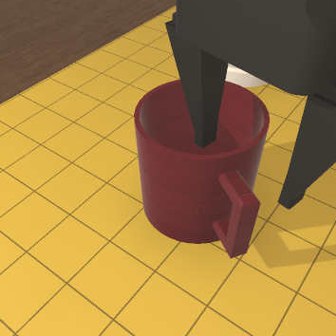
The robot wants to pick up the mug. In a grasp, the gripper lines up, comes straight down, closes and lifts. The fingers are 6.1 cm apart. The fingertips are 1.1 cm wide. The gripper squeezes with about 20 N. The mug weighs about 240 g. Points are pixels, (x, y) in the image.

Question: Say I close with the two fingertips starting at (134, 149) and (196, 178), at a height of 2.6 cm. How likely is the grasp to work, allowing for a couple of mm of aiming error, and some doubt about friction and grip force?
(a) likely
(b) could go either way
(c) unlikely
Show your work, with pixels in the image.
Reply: Way in: clear.
The fingers overlap it by 6.0 cm from their tips.
Width at the pads: 0.4 cm
Once gripped, the pads press on it head-on.
Weight: about 240 g
Center of mass: (200, 174), 4.6 cm horizontally from the middle of where it's gripped
The pads can hold that.
Answer: a
